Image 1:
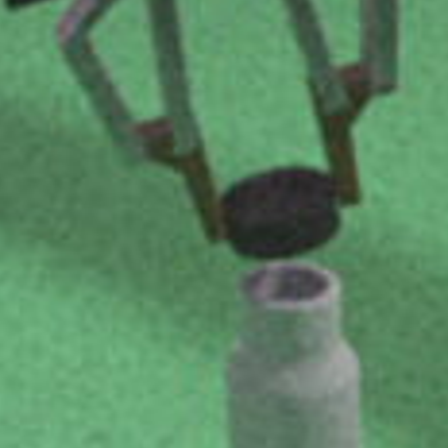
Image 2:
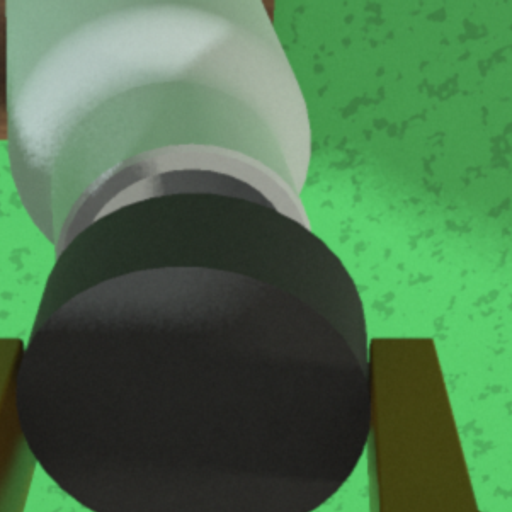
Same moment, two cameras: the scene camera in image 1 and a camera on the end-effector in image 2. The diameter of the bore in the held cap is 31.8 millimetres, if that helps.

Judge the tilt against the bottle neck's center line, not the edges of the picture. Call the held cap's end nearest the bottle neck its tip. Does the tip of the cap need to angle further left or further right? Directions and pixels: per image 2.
Further left

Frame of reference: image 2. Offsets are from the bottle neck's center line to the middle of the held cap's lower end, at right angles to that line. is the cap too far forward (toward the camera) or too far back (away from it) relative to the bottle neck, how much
too far forward, 1.4 mm

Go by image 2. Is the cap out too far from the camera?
No

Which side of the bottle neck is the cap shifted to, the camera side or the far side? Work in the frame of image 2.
The camera side, 1.4 mm.
